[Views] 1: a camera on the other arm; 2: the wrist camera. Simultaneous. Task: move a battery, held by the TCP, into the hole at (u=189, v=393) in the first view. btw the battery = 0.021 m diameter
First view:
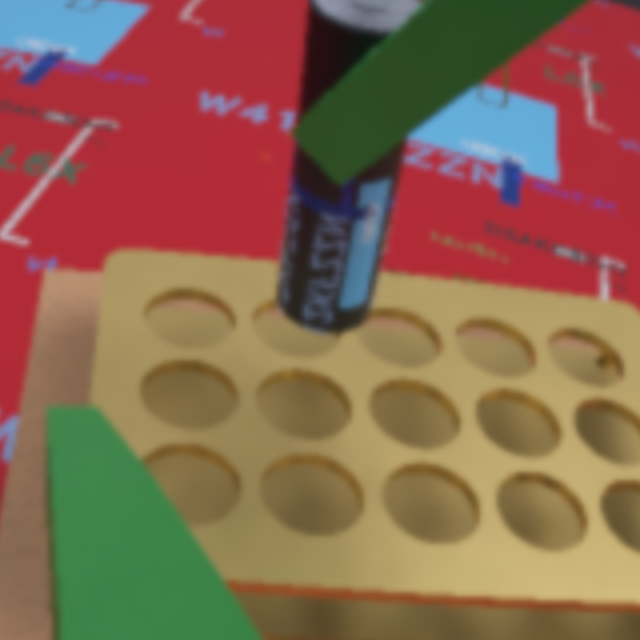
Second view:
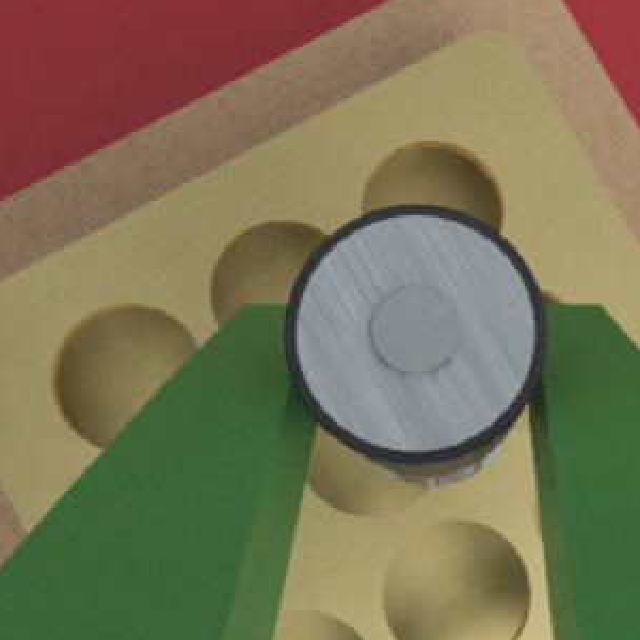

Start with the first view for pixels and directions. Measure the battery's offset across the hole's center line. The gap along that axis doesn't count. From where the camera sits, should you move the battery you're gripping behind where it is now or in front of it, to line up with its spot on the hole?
In front
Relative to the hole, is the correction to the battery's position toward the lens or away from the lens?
Toward the lens
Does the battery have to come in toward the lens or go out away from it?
in
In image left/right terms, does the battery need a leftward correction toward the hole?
Yes
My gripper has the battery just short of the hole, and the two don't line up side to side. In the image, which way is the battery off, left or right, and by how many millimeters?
Right, 24.9 mm
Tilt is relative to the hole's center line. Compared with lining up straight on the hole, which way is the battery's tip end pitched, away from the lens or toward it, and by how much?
Away from the lens, 5°
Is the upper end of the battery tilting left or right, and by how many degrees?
Left, 2 degrees
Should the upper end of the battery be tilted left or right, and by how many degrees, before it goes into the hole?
Right, 2 degrees
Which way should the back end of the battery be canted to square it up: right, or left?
It should be canted right.
